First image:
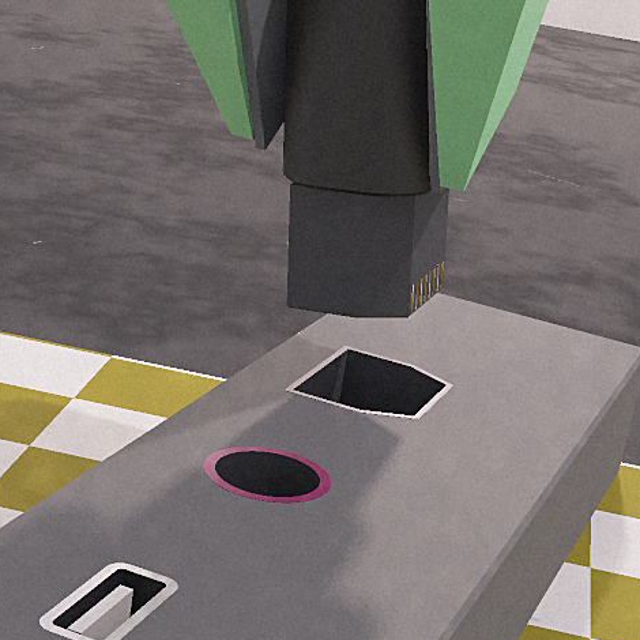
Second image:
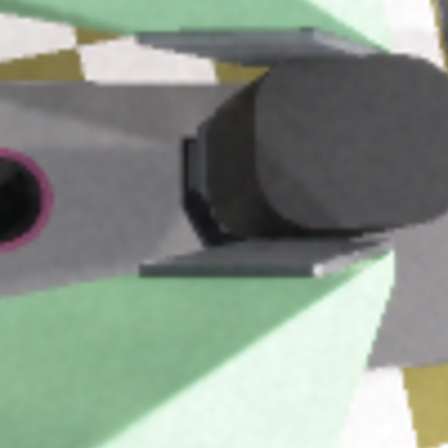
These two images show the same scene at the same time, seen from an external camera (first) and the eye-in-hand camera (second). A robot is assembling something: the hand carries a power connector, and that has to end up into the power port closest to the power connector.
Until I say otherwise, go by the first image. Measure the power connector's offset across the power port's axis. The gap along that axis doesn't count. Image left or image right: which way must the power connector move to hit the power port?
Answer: Image right
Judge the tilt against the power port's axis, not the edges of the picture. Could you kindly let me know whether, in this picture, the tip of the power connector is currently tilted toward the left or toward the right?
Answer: The tip is tilted toward the right.
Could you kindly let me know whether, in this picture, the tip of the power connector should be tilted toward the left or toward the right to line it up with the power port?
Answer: The tip should be tilted toward the left.
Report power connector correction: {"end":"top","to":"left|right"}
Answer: {"end":"top","to":"right"}
